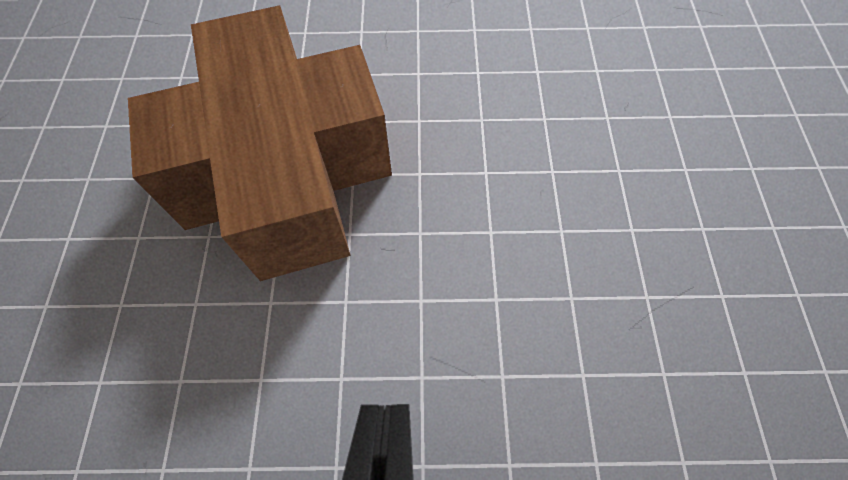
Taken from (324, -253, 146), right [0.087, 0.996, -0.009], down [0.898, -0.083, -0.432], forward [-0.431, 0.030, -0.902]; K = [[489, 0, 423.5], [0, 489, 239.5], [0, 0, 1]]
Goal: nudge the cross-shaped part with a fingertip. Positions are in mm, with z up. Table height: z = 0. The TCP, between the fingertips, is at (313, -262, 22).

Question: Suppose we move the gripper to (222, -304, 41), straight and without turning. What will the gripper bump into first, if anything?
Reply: The cross-shaped part

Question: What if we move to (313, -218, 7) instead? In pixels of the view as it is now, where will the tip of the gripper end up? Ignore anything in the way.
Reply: (554, 417)

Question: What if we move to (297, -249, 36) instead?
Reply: (433, 341)

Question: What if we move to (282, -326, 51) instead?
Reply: (56, 286)

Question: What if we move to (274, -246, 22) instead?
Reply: (436, 270)

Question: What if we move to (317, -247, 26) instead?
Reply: (450, 438)

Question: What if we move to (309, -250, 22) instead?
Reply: (434, 406)
